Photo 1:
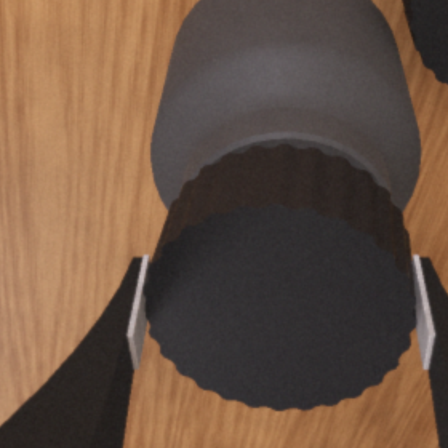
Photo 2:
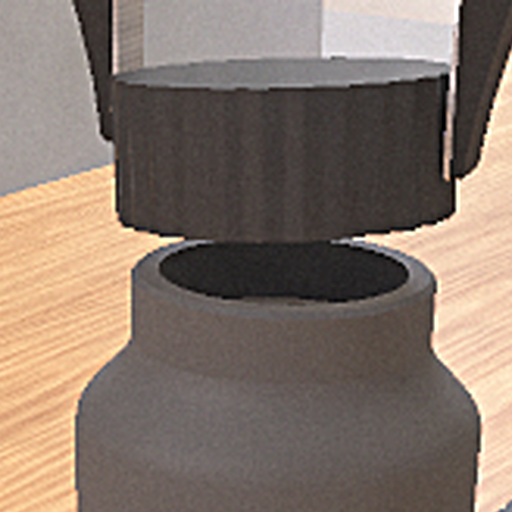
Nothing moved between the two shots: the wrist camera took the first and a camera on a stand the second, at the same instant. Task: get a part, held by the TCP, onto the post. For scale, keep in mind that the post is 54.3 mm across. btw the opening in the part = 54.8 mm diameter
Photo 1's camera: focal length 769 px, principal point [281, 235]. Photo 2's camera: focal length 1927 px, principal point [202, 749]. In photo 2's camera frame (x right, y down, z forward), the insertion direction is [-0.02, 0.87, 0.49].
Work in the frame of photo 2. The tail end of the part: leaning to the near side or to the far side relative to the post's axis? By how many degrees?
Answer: far side, 5 degrees
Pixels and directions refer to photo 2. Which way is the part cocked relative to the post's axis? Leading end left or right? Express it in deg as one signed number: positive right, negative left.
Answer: 3
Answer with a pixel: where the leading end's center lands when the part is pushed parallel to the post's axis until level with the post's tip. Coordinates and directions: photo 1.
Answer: [285, 226]
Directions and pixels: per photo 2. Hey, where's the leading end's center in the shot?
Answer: [285, 214]
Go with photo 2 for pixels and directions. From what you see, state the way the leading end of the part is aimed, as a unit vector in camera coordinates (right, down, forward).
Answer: [0.03, 0.91, 0.41]
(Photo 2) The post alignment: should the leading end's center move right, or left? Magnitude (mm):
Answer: 0 mm
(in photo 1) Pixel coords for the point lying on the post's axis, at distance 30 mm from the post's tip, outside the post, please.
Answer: [286, 313]
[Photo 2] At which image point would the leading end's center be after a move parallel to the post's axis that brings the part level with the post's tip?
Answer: [283, 269]
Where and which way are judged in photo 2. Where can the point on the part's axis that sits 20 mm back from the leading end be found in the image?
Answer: [284, 94]
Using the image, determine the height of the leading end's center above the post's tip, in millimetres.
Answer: 10 mm
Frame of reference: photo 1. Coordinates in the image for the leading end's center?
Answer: [285, 252]
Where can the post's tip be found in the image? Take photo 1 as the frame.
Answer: [286, 227]
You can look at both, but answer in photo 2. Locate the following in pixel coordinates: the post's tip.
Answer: [283, 269]
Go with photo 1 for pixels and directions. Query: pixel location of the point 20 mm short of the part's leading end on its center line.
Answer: [279, 307]
